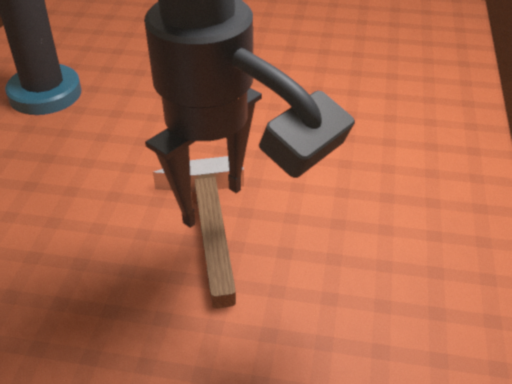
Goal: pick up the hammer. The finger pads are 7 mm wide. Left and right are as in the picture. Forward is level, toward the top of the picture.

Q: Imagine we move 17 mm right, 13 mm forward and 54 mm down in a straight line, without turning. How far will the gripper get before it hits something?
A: About 51 mm
